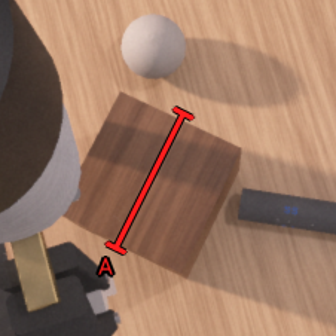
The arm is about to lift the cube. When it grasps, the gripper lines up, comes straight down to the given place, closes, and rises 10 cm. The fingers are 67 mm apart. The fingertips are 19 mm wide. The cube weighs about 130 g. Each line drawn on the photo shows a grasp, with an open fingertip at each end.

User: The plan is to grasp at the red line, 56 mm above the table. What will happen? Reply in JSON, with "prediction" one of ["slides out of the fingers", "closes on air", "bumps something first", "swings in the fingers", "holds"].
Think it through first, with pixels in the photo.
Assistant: Open fingertips: (115, 247) and (183, 113)
Way in: clear.
The fingers overlap it by 4 mm from their tips.
Width at the pads: 60 mm
Once gripped, the pads press on it head-on.
Weight: about 130 g
Center of mass: (155, 190), 1 mm horizontally from the middle of where it's gripped
The pads can hold that.
Answer: {"prediction": "holds"}
